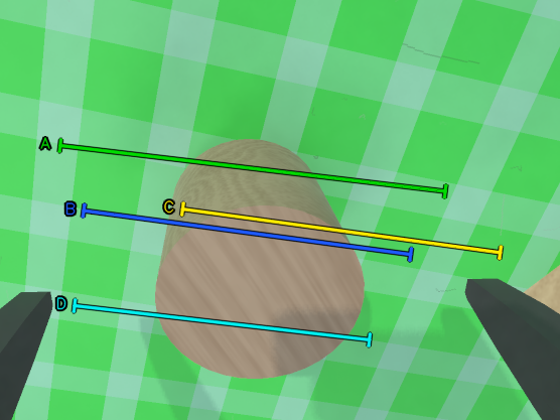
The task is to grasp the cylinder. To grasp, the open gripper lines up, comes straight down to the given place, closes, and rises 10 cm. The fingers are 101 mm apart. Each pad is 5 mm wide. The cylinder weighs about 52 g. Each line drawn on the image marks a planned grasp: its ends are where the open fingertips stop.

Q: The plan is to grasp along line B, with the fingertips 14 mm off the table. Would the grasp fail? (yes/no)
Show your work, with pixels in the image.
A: Open fingertips: (83, 210) and (410, 254)
Way in: clear.
The fingers overlap it by 32 mm from their tips.
Width at the pads: 49 mm
Once gripped, the pads press on it head-on.
Weight: about 52 g
Center of mass: (252, 247), 1 mm horizontally from the middle of where it's gripped
The pads can hold that.
Answer: no
